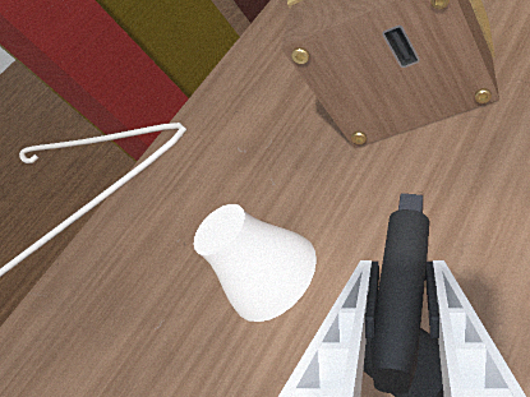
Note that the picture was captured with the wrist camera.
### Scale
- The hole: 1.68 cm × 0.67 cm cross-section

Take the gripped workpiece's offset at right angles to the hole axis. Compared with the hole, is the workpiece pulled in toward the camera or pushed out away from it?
Pulled in

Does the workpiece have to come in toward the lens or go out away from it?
out
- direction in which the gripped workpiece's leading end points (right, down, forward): [0.11, -0.77, 0.63]
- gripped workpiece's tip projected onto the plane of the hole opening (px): (409, 43)
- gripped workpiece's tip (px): (411, 211)

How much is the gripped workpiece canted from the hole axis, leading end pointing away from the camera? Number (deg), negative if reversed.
-2.4

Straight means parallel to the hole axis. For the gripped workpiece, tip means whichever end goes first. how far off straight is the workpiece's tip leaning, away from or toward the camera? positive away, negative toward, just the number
-2.4°

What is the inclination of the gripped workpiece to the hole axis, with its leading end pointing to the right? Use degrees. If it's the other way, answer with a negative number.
6.2

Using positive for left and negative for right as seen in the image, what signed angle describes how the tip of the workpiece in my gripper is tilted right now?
-6.2°
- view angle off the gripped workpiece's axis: 54.0 degrees
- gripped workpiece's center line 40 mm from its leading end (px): (395, 346)

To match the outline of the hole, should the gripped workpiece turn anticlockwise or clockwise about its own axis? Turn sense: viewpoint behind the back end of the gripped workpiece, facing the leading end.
anticlockwise

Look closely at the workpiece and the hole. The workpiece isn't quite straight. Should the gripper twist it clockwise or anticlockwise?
anticlockwise
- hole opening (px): (401, 47)

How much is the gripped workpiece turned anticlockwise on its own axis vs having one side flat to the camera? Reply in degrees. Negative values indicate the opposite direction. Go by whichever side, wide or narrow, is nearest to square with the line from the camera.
3.4
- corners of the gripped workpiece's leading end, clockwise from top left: (400, 192), (423, 194), (422, 228), (400, 227)
